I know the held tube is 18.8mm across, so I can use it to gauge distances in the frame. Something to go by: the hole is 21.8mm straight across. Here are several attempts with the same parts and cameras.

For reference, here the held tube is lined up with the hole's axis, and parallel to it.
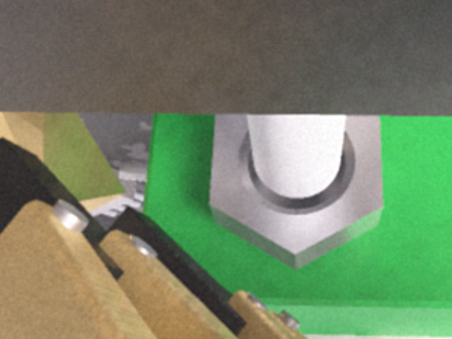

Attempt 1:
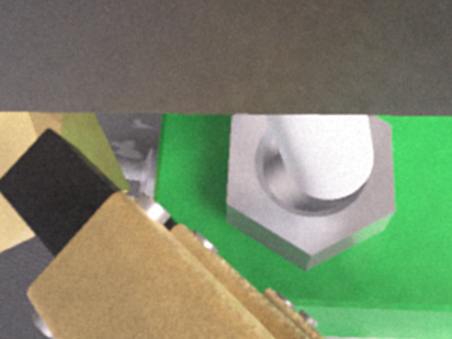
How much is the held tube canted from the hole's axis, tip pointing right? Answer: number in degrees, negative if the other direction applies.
13.9
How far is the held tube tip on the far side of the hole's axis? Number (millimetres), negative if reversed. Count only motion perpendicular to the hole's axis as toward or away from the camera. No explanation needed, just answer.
0
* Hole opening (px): (311, 162)

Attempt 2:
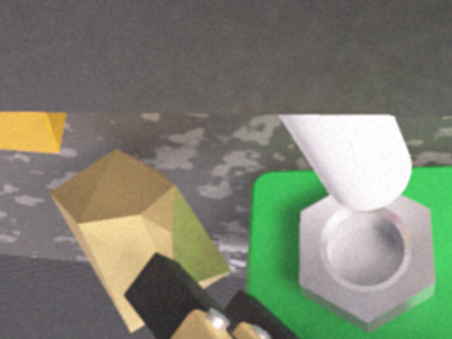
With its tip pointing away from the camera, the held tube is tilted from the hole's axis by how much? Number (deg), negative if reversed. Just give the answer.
-4.8
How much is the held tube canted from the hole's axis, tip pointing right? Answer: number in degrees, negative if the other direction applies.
12.2
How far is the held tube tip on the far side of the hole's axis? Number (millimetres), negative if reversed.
-2
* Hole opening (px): (365, 246)
